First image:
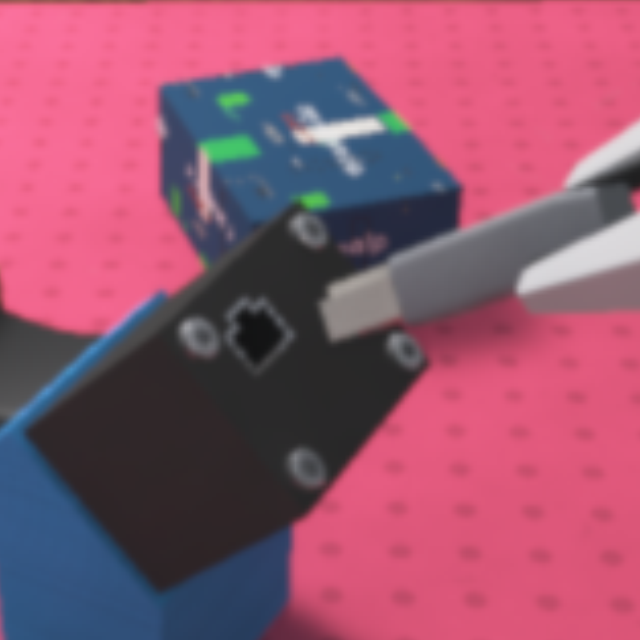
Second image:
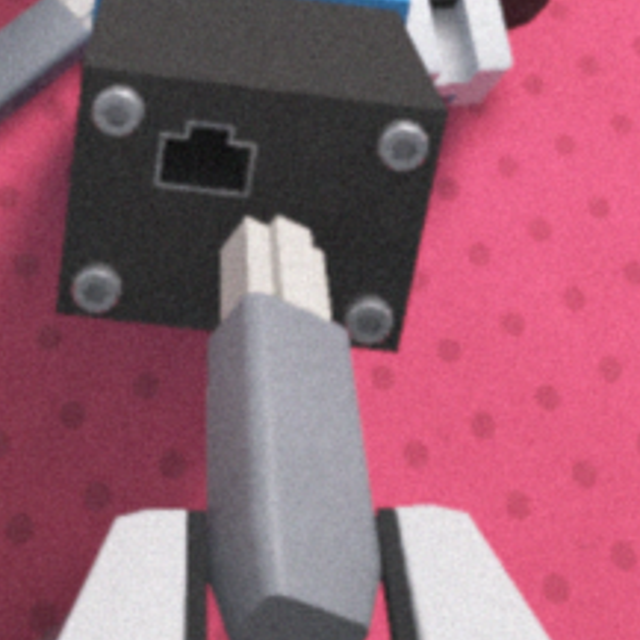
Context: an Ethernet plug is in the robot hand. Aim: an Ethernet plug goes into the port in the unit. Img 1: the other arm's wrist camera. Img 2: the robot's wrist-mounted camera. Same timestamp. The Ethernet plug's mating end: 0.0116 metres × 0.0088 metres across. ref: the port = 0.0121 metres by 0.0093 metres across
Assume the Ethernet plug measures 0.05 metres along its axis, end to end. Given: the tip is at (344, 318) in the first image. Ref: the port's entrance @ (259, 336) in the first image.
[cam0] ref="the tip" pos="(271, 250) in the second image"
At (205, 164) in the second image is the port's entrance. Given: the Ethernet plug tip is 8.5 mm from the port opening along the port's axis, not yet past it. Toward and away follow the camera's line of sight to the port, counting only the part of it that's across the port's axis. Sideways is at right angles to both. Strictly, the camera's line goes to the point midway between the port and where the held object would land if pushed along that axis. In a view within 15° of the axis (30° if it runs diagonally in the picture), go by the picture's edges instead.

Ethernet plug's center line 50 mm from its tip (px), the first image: (617, 215)
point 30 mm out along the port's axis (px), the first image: (384, 252)
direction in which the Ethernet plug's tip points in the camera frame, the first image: [-0.68, 0.21, 0.71]
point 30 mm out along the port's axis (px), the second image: (204, 290)
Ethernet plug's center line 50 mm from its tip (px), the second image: (298, 631)
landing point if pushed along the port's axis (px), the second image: (267, 217)
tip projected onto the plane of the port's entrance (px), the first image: (311, 339)
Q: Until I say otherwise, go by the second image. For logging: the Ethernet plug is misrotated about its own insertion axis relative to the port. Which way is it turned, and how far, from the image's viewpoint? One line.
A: clockwise 22 degrees
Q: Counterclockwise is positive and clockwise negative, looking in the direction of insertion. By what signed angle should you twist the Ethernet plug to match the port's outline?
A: +22°
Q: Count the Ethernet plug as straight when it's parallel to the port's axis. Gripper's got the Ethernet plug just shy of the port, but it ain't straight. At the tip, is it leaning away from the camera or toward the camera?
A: Toward
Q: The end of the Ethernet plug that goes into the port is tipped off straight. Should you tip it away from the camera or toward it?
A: away
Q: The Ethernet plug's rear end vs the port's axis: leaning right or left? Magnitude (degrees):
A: left, 1°
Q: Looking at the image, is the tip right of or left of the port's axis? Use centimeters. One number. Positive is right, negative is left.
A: 0.83
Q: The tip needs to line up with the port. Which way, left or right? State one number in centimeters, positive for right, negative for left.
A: -0.83
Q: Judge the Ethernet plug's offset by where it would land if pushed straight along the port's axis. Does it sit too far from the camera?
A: Yes.
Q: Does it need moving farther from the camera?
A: No.
